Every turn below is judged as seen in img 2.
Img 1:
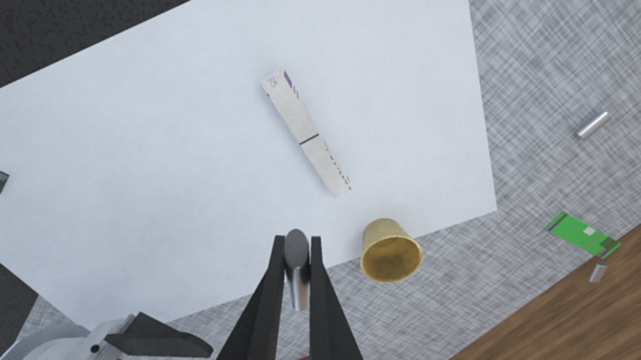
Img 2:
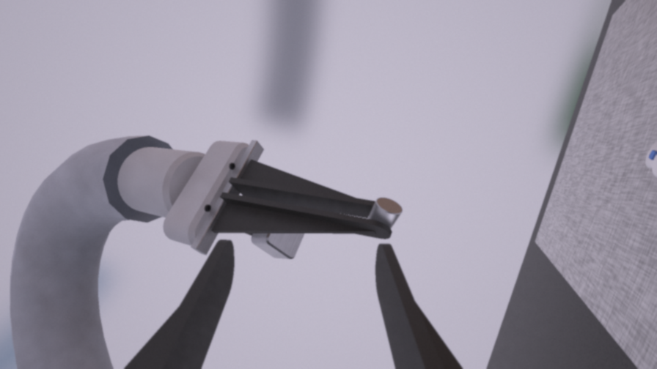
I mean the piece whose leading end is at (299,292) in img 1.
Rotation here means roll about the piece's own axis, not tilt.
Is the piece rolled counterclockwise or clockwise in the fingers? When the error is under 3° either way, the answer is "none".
Clockwise

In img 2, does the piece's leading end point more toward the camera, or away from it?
Toward
